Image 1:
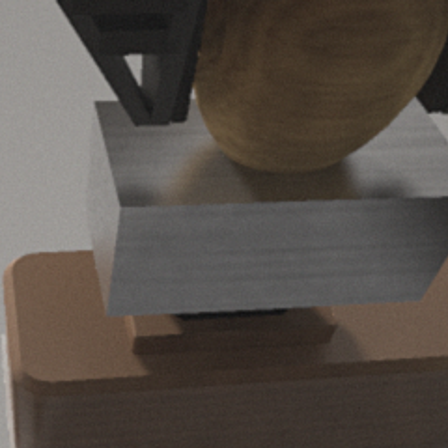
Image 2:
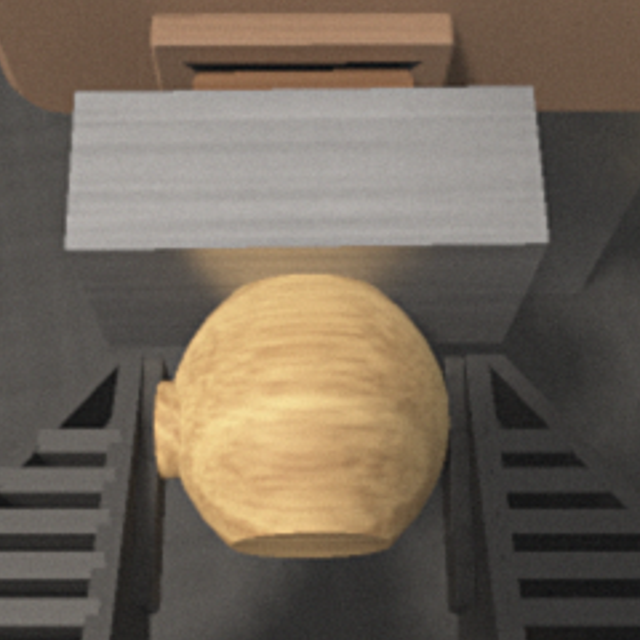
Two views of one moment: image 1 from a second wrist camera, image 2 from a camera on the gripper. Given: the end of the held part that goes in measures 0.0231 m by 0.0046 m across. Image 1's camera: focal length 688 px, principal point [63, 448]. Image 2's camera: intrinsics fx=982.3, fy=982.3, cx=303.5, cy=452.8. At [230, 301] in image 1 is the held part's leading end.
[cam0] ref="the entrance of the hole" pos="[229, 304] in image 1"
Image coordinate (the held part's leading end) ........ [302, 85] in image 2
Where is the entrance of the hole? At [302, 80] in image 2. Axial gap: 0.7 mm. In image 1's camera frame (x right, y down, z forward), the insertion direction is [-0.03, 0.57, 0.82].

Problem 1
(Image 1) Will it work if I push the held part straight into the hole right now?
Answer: Yes. It's lined up and straight, so guide it straight in.
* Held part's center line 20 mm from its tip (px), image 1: [268, 185]
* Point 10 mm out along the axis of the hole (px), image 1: [245, 252]
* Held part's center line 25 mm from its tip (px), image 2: [306, 295]
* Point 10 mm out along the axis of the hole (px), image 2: [302, 159]
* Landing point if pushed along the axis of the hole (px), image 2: [302, 80]
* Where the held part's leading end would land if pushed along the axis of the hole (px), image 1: [229, 304]
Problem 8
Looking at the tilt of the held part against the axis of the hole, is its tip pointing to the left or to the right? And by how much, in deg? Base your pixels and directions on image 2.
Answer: 1 deg left
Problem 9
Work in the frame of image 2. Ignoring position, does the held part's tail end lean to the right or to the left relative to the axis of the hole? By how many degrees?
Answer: 1 deg right
